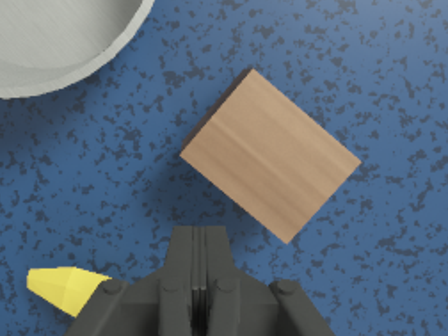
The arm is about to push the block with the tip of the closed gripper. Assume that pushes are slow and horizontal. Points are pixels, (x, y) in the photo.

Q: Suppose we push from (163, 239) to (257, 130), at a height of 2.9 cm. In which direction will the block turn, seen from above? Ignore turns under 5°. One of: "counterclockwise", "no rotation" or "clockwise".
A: clockwise
